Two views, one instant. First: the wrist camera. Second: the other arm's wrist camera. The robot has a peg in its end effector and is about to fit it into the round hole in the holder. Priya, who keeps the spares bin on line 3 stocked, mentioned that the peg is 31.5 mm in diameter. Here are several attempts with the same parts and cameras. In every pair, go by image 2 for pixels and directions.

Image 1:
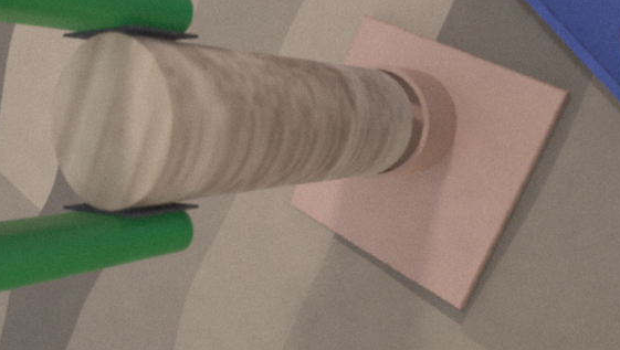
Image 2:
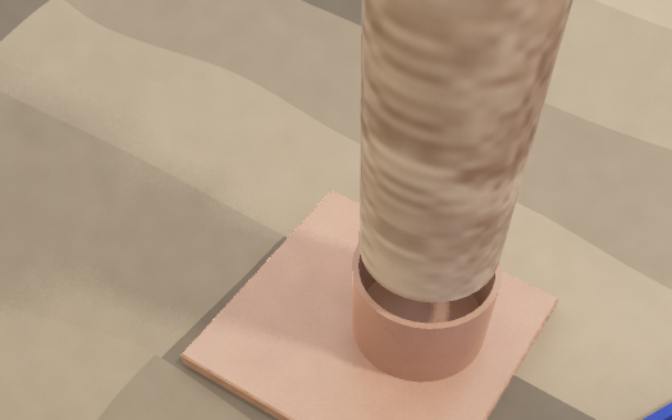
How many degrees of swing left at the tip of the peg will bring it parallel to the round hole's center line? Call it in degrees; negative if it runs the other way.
0
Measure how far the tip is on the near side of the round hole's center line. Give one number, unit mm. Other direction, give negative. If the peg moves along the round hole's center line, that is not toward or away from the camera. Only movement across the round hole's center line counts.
0.0
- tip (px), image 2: [430, 245]

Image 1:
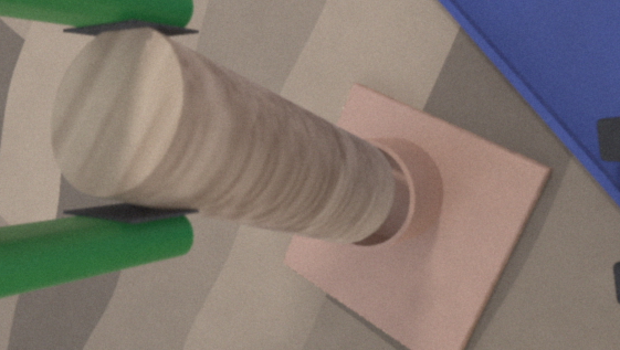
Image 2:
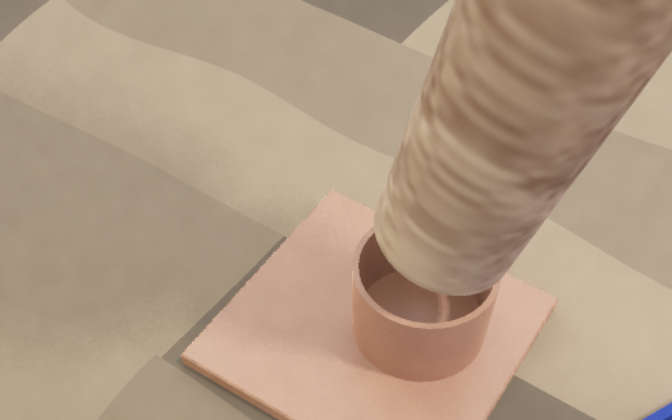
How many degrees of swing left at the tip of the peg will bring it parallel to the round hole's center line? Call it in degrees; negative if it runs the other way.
-13
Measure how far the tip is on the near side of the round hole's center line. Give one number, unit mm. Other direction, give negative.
0.5
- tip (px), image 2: [444, 232]

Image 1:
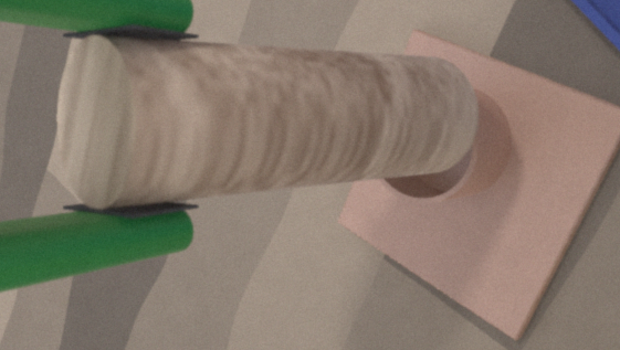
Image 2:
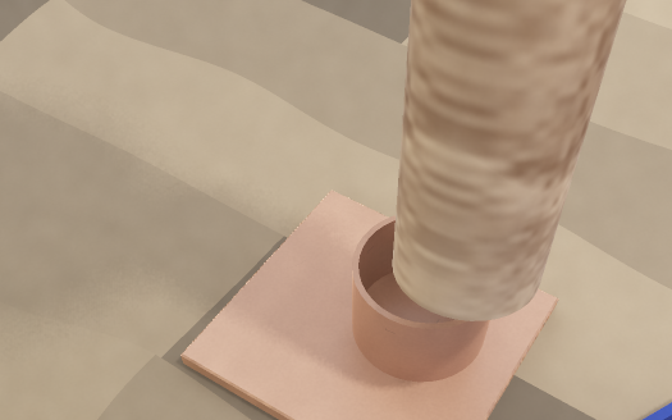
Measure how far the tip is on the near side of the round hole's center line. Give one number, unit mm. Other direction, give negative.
7.0
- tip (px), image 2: [466, 266]

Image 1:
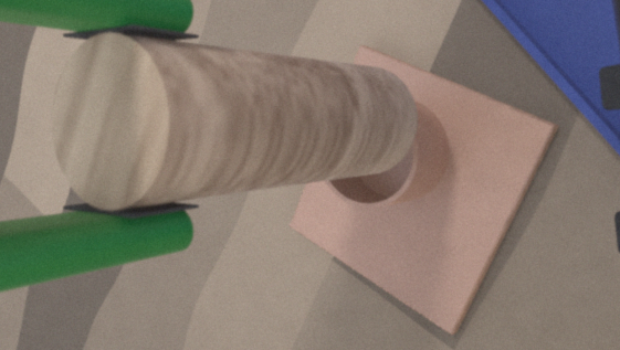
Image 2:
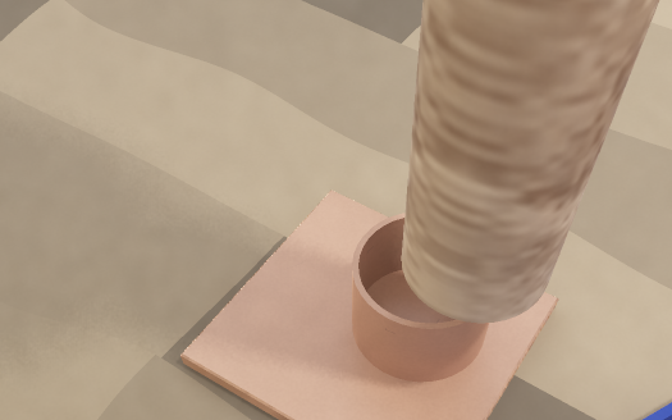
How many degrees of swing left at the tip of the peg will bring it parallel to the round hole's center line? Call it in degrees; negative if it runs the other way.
0
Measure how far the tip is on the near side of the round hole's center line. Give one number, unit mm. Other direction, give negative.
5.9
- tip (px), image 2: [475, 261]

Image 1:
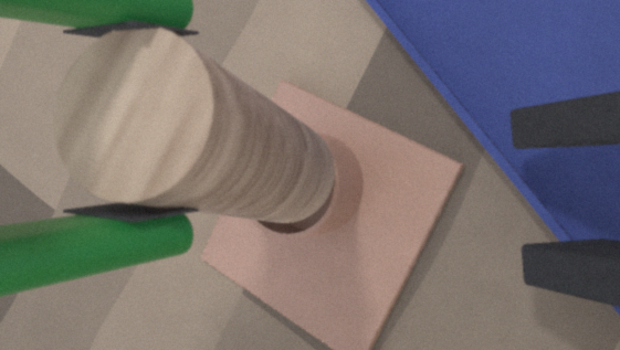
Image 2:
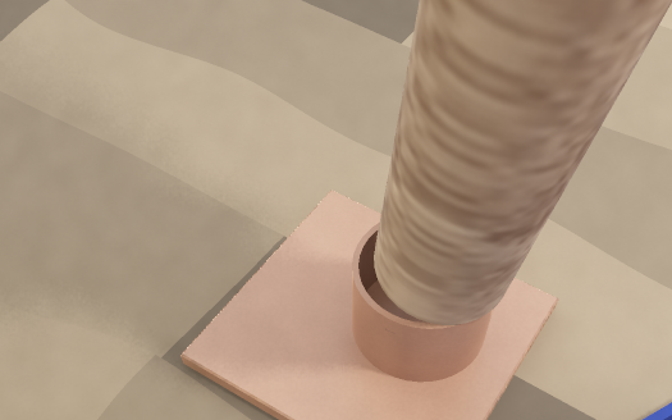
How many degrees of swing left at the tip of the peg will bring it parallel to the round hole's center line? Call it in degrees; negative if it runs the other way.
-5
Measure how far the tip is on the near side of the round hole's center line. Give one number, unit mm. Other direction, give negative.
0.5
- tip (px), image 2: [442, 262]
